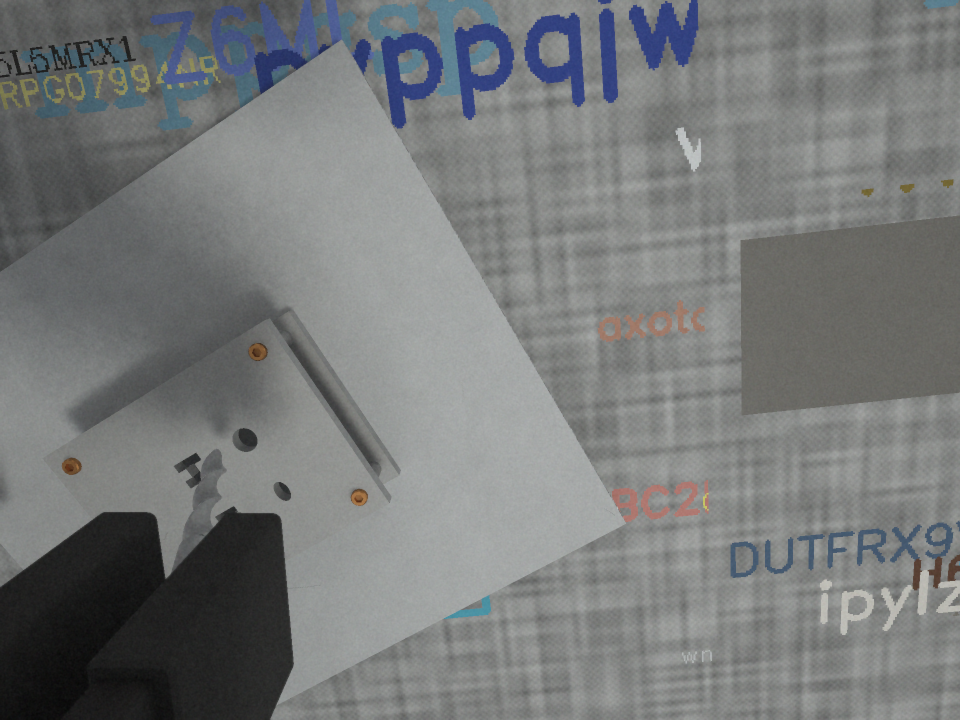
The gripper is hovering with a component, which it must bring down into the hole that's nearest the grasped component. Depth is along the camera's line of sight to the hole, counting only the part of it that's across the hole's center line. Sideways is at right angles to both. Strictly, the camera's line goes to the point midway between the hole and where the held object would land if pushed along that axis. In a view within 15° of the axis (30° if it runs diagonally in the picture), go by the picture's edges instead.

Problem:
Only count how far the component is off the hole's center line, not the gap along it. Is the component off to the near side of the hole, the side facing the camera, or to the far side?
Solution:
far

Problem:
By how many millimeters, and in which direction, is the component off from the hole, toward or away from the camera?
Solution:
1 mm away from the camera

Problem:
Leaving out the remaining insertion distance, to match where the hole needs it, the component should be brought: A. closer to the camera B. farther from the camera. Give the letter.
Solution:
A

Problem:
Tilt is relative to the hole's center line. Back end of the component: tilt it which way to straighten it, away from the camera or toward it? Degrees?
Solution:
Away from the camera, 15.2°

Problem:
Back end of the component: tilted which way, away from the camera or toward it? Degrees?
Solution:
Toward the camera, 15.2°

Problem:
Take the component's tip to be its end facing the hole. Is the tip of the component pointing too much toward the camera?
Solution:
No

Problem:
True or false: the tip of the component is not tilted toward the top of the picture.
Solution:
False

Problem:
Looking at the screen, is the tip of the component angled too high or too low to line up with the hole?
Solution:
Too high

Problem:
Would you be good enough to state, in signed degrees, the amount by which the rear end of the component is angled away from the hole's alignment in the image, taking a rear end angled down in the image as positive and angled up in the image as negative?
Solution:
+14.1°

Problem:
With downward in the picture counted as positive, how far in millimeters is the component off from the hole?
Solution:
-1 mm

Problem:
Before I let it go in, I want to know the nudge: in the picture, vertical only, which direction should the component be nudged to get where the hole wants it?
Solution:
Down
